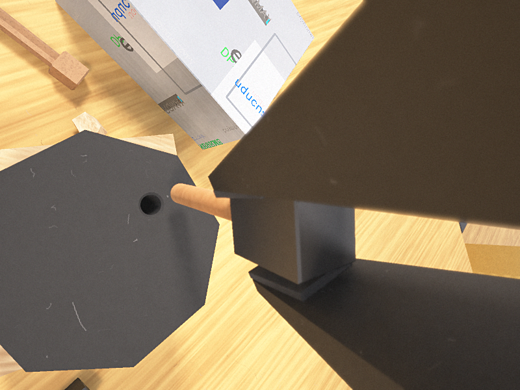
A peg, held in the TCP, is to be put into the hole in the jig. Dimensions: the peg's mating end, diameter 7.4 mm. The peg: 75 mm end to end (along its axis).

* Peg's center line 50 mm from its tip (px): [256, 213]
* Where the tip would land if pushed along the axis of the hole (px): [172, 193]
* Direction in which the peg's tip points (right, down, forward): [-0.57, -0.11, 0.81]
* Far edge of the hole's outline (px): [161, 204]
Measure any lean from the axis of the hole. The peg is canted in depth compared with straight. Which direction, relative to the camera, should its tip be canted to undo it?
Away from the camera
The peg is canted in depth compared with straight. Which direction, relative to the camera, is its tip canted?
Toward the camera
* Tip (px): [180, 193]
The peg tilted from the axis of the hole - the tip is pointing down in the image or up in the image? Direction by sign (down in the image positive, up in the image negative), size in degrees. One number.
-7
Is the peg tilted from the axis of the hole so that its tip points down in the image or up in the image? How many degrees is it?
Up, 7°
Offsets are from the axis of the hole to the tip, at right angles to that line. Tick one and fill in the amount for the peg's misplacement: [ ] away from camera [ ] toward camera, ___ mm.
Away from camera, 8 mm
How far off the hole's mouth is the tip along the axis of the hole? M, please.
Can't tell exactly when looking along the axis: probably 0.005 to 0.019 m. A side view would help.
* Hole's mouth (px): [151, 204]
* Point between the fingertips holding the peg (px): [255, 222]
